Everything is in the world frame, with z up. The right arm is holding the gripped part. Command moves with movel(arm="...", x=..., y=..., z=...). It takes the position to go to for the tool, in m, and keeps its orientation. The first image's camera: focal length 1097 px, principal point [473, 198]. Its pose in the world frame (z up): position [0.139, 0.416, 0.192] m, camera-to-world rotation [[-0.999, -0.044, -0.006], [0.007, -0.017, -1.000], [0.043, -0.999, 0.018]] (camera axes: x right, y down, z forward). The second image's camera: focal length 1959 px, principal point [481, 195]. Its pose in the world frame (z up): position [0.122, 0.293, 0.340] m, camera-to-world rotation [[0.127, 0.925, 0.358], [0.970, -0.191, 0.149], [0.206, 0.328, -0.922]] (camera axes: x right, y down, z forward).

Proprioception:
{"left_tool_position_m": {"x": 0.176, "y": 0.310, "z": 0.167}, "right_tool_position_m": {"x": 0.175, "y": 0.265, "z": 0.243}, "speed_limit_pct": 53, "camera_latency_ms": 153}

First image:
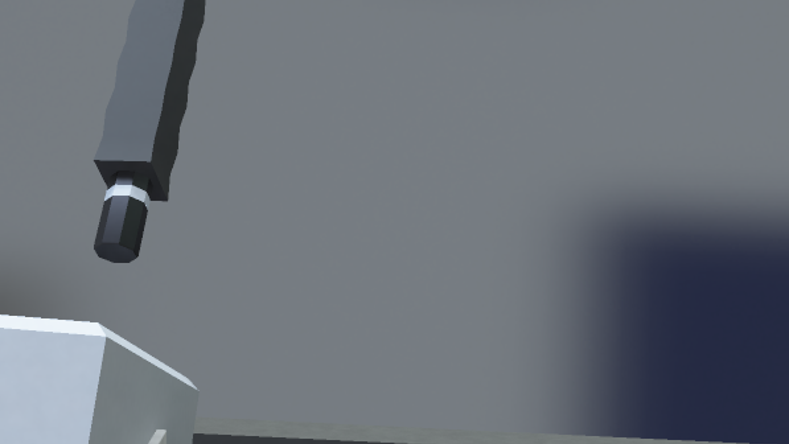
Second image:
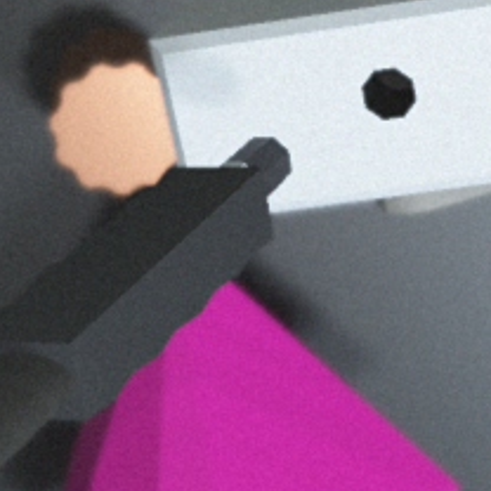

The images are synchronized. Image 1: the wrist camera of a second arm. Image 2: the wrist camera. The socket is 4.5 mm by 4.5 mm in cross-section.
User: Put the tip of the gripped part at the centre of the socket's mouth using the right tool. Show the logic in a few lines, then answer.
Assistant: Now at {"x": 0.175, "y": 0.265, "z": 0.243}
Move by {"x": -0.001, "y": 0.012, "z": -0.009}
x: 0.175 - 0.001 = 0.174
y: 0.265 + 0.012 = 0.277
z: 0.243 - 0.009 = 0.234
So: movel(arm="right", x=0.174, y=0.277, z=0.234)
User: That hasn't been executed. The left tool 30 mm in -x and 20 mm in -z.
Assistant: movel(arm="left", x=0.146, y=0.310, z=0.147)
